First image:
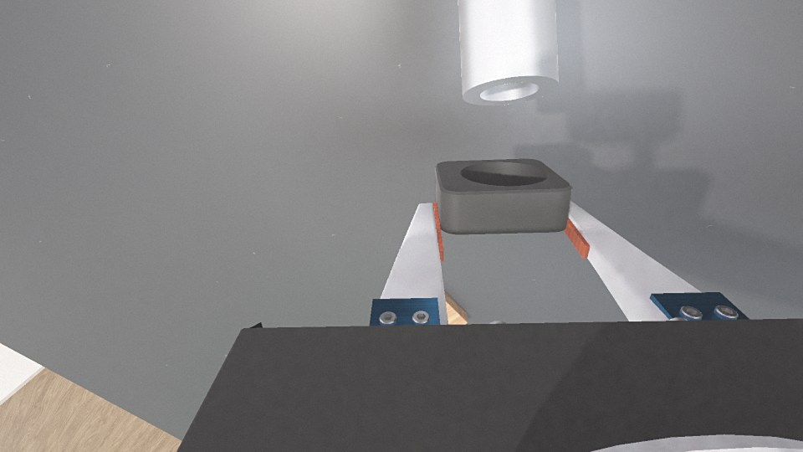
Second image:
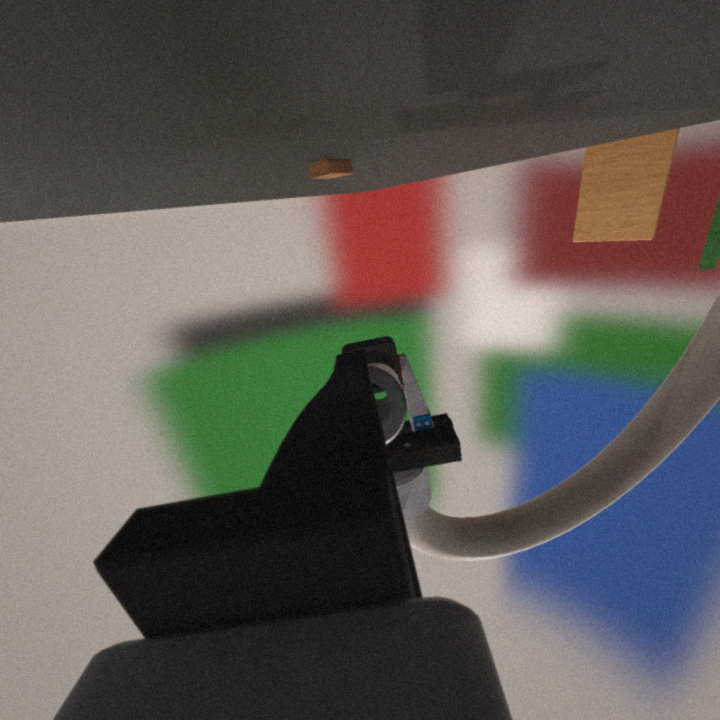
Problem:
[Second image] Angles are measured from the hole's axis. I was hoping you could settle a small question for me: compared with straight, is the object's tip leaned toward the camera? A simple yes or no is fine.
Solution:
No
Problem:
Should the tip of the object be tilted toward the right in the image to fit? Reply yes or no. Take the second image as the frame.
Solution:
no
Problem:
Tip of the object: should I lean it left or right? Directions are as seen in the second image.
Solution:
Left.
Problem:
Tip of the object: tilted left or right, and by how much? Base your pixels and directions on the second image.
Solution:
Right by 3.0°
